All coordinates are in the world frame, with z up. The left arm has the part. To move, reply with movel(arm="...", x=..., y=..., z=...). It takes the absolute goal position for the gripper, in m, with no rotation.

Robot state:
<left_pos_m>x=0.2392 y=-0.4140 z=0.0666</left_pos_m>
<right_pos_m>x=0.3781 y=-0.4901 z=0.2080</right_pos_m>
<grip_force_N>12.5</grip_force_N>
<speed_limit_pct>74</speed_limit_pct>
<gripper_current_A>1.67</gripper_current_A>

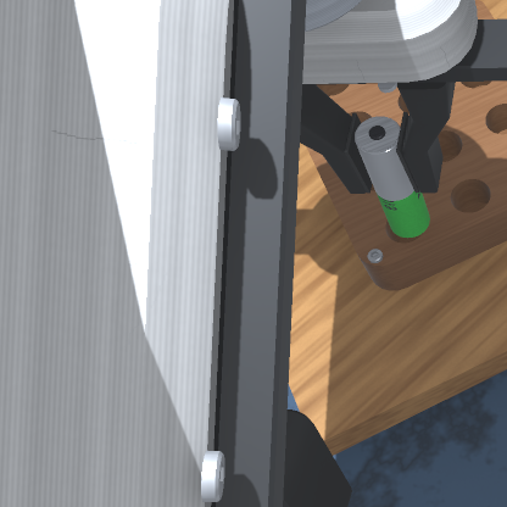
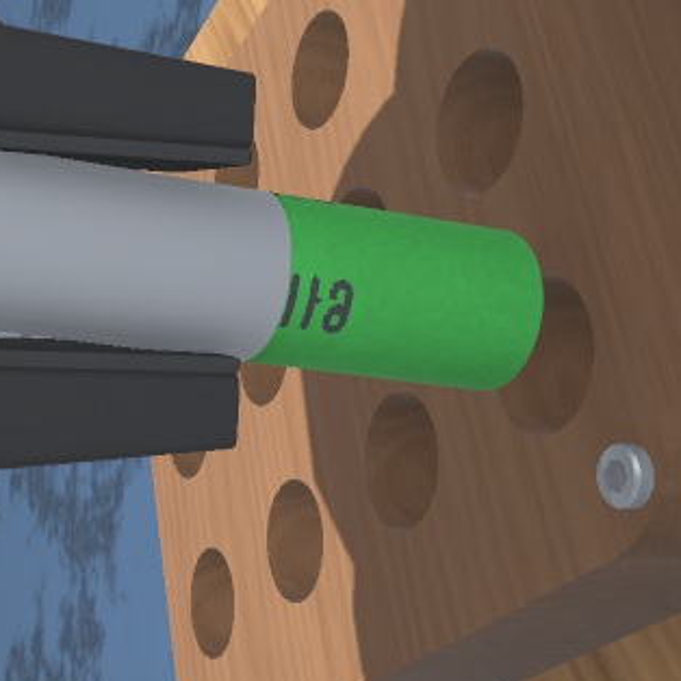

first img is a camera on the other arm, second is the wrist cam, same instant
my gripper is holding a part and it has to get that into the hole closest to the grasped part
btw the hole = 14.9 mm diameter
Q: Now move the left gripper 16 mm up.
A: movel(arm="left", x=0.2392, y=-0.4140, z=0.0826)
